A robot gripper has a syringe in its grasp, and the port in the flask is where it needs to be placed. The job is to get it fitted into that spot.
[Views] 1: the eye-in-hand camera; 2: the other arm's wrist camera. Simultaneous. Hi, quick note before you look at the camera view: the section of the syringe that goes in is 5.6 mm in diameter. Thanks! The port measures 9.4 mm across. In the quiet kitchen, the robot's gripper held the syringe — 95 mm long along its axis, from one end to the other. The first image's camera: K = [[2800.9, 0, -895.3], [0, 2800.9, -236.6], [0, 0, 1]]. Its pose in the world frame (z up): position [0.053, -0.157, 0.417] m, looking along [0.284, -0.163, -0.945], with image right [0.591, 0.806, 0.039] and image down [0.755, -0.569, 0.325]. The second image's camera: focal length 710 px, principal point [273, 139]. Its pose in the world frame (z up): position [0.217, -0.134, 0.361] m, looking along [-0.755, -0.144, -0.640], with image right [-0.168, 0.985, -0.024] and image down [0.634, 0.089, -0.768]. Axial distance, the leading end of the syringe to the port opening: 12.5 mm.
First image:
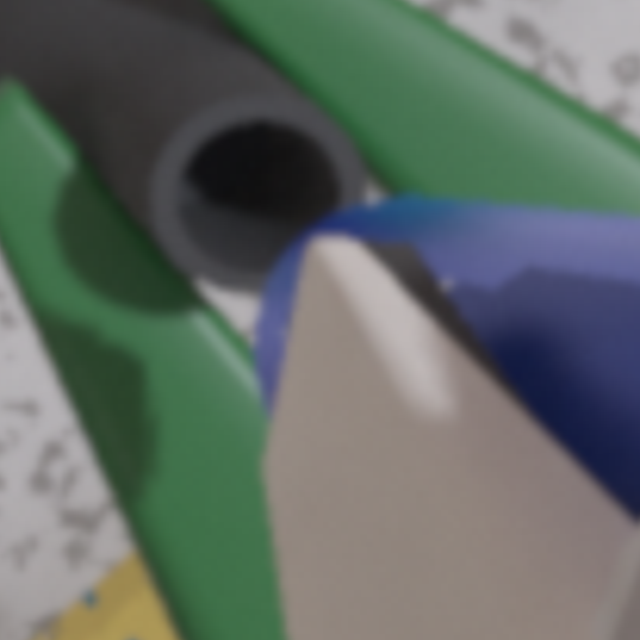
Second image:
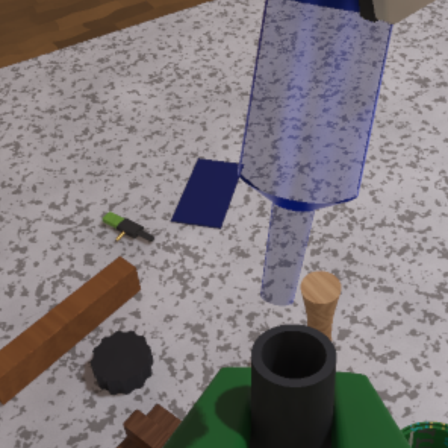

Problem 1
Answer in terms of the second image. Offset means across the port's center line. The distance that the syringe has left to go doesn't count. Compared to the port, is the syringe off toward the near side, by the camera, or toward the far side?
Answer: Toward the near side, 2.7 mm.
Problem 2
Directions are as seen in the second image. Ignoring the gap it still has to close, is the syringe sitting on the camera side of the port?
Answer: Yes
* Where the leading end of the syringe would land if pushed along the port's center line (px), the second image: [275, 367]
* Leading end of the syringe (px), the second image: [276, 297]
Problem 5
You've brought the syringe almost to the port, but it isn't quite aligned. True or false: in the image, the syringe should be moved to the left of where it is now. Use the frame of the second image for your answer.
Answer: False
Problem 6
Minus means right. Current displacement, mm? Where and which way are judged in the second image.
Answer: 2.5 mm
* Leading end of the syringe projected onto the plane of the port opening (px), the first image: [254, 256]
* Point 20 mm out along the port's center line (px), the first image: [381, 316]
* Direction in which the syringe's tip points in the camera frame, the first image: [0.15, 0.12, 0.98]
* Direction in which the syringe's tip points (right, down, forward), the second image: [-0.16, 0.96, 0.23]
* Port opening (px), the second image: [293, 353]
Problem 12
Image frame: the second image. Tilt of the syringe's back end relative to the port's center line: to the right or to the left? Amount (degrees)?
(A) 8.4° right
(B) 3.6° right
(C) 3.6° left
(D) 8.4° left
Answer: A
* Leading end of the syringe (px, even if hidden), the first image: [327, 332]
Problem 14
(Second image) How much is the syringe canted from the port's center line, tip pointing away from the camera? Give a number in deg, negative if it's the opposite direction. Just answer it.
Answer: -14.4
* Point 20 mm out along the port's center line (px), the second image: [297, 239]
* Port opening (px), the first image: [258, 196]
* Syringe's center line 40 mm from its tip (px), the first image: [603, 406]
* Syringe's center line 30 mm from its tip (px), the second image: [317, 74]
